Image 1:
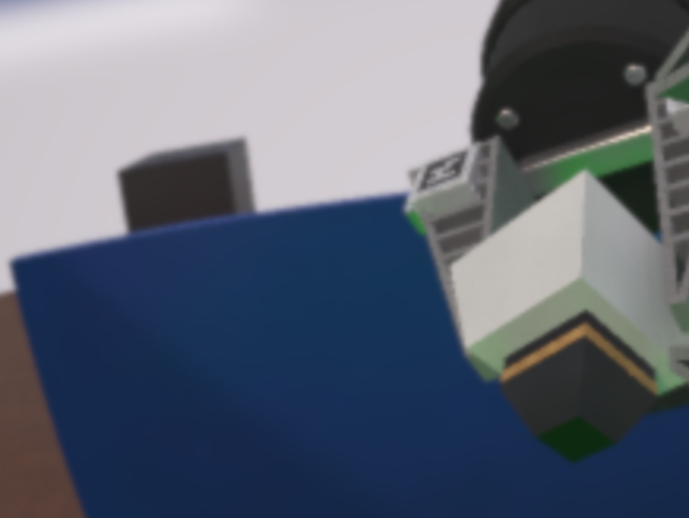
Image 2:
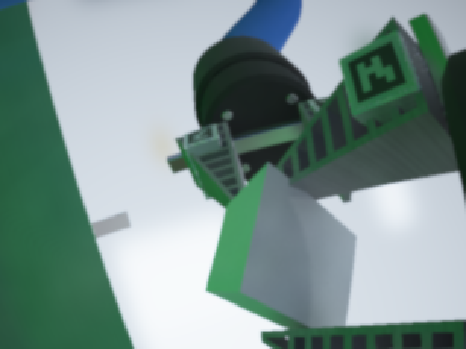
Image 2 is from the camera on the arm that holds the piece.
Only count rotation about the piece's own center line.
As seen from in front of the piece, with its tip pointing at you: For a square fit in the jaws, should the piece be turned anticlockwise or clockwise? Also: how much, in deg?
clockwise, 18 deg

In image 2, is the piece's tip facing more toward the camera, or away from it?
away

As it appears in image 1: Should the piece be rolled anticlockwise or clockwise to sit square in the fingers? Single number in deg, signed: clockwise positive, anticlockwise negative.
18

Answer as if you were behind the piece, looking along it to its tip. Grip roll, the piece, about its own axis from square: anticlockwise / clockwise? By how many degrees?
clockwise, 18 deg
